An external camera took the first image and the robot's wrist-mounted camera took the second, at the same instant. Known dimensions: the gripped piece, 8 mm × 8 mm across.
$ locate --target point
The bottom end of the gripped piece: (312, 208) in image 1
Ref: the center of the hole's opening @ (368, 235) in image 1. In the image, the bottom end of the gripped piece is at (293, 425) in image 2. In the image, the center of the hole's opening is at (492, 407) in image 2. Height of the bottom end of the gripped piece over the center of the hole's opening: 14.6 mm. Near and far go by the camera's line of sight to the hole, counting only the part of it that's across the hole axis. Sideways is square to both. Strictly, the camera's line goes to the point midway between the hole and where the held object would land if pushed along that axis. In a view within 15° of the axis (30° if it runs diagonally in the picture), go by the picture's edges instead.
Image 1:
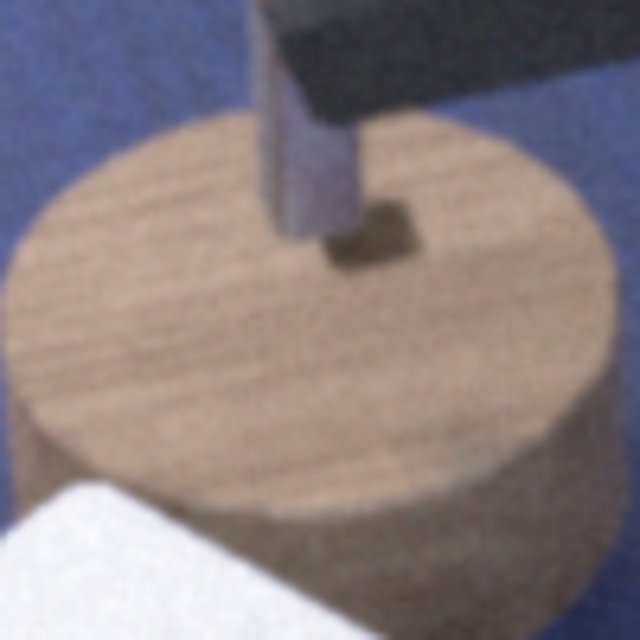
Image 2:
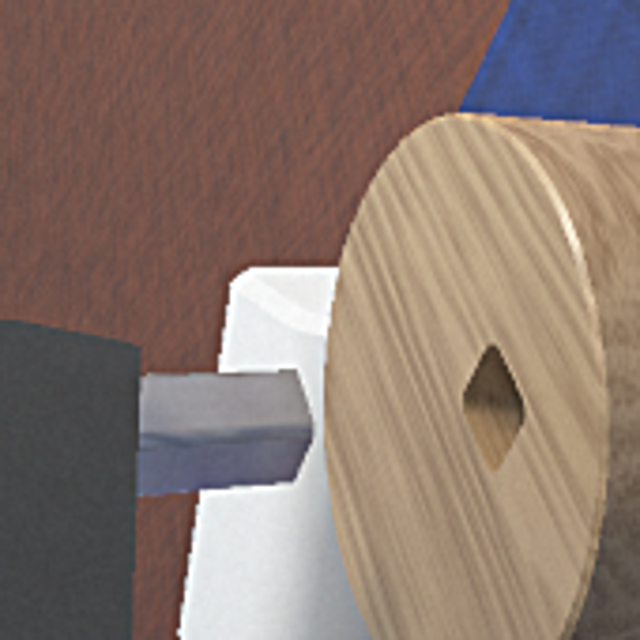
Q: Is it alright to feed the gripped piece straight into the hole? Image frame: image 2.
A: Not yet. Move the gripped piece 1 mm toward the top of the picture and 14 mm toward the viewer. Then push it straight in.
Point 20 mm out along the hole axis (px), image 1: (360, 65)
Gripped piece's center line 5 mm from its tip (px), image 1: (310, 166)
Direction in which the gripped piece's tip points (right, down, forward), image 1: [-0.04, 0.76, 0.64]
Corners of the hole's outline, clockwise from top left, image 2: (492, 334), (529, 412), (492, 482), (458, 402)
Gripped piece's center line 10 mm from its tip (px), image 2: (196, 431)
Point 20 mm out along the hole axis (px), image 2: (304, 413)
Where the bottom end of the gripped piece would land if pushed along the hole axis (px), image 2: (422, 420)
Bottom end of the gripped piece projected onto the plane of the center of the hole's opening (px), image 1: (318, 332)
